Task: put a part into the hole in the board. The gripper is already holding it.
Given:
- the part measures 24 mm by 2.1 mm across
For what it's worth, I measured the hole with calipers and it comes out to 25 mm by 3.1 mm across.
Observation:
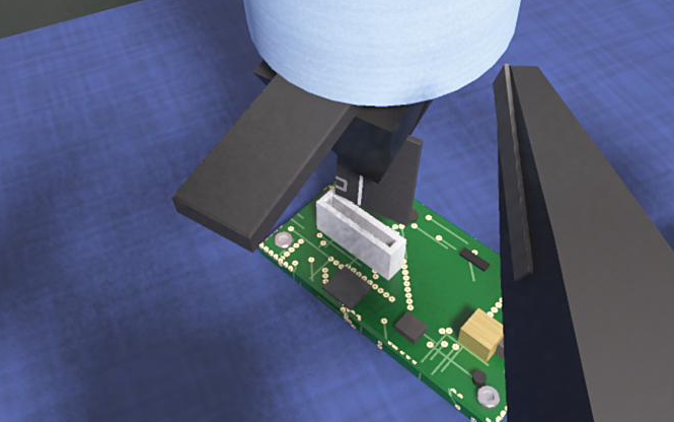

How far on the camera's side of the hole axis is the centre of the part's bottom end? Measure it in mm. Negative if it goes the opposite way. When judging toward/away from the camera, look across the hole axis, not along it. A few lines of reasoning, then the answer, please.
Bottom at (371, 208), hole at (360, 219)
Gap along the axis ≈ 3.7 mm
Pushed straight in, it lands at (371, 216)
Its miss has a component of 4.1 px further from the camera
Scale that way ≈ 2.69 px/mm
Offset = 4.1 / 2.69 = 1.5 mm
=> -1.5
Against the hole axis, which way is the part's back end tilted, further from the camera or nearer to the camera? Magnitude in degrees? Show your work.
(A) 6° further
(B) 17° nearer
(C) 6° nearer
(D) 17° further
If it were straight, the part would be seen about 38° from end-on
It's seen about 44° from end-on
Its back end leans 44 - 38 = 6° further from the camera, so its bottom points nearer to the camera
=> A
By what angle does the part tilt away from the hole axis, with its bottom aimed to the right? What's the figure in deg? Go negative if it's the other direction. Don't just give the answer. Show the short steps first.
Bottom at (371, 208)
10 mm back along its center line: (374, 184)
If it were straight, that would be at (373, 186)
The difference has a component of 1.2 px to the right
At about 3.52 px/mm, that's 1.2 / 3.52 = 0.3 mm
Its back end leans asin(0.3 / 10) = 2° that way, so its bottom points to the left
=> -2
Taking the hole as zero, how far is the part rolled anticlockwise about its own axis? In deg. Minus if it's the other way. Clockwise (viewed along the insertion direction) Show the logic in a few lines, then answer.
Across its bottom, its midline runs from (336, 192) to (408, 225)
Matched to the hole, that would run from (341, 188) to (404, 229)
So it's rolled about 10° anticlockwise
=> 10
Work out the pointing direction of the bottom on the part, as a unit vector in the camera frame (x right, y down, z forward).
[-0.02, 0.75, 0.66]
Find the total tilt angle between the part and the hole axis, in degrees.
6°
